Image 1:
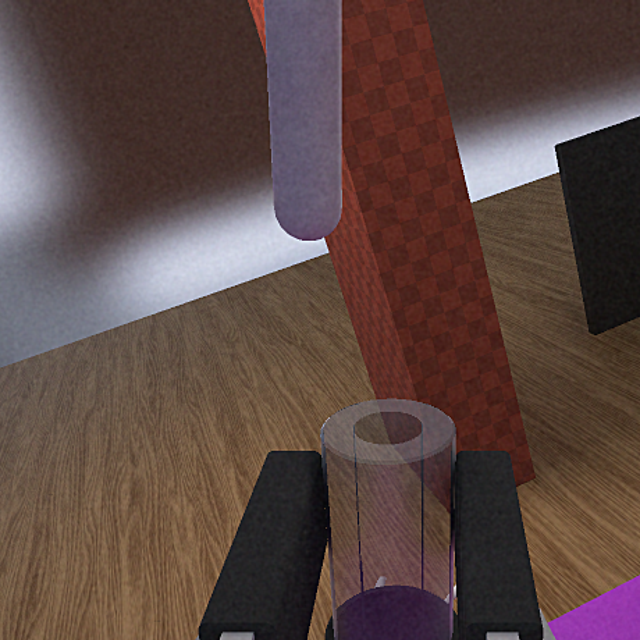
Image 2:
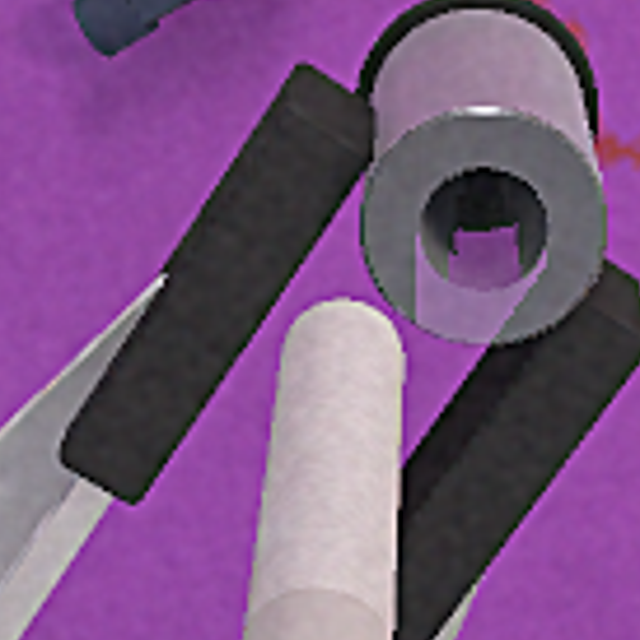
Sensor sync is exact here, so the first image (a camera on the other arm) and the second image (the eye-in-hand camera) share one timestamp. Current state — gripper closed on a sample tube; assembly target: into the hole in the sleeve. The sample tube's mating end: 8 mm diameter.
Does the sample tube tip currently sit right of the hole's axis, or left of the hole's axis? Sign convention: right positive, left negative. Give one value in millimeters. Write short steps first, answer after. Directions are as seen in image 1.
Tip at (308, 238), hole at (388, 427)
Gap along the axis ≈ 28.5 mm
Pushed straight in, it lands at (322, 443)
Its miss has a component of 66.1 px left
Scale that way ≈ 7.17 px/mm
Offset = 66.1 / 7.17 = 9.2 mm
Answer: -9.2

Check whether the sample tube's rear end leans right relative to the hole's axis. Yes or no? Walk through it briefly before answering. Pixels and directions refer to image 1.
Tip at (308, 238)
20 mm back along its center line: (304, 62)
If it were straight, that would be at (296, 60)
The difference has a component of 8.2 px right
At about 9.21 px/mm, that's 8.2 / 9.21 = 0.9 mm
Its rear end leans asin(0.9 / 20) = 3° that way, so its tip points left
Answer: Yes

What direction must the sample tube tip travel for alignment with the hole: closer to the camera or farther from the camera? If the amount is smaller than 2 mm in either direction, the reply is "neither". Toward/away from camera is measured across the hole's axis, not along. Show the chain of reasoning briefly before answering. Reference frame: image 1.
Image 1: tip at (308, 238), hole at (388, 427)
Image 2: tip at (344, 334), hole at (483, 230)
Let g be the gap along the axis, d the offset away from image 1's camera, and s the offset to the right in image 1
s ≈ -9.2 mm
In image 1 it looks 23.2 mm out along the axis: 0.88 g + 0.47 d + 0.02 s = 23.2
In image 2 it looks 6.4 mm out along the axis: 0.28 g - 0.82 d + 0.5 s = 6.4
Solving: g = 28.5 mm, d = -3.7 mm
Answer: Farther

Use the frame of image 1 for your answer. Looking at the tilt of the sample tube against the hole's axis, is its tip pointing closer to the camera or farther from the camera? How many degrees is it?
6° farther

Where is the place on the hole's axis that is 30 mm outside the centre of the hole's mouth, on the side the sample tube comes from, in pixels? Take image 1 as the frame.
(382, 218)

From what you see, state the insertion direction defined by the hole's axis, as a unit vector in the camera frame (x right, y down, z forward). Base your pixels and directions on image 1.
[0.00, 0.91, 0.41]

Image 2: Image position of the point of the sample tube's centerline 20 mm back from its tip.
(332, 474)

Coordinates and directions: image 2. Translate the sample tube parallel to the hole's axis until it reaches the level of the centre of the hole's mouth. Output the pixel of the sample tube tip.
(356, 217)
